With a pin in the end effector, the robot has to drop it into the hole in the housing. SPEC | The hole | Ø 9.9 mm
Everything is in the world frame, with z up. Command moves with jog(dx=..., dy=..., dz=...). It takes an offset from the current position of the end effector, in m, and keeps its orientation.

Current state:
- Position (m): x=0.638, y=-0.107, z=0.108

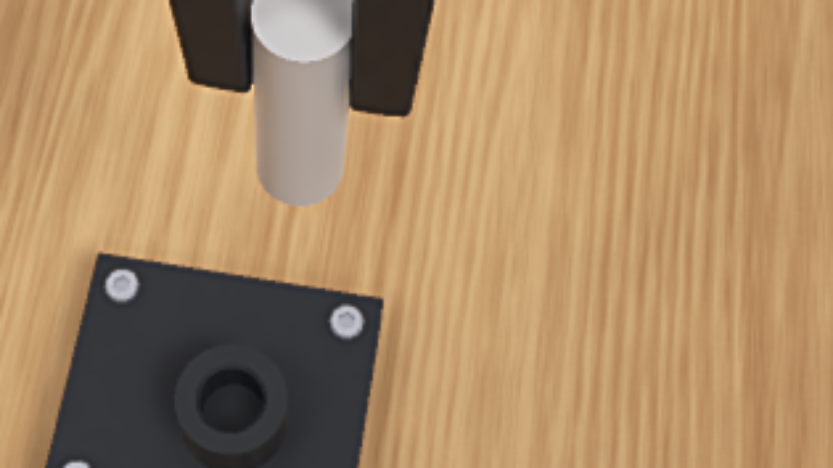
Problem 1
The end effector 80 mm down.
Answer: jog(dx=0.000, dy=0.000, dz=-0.080)
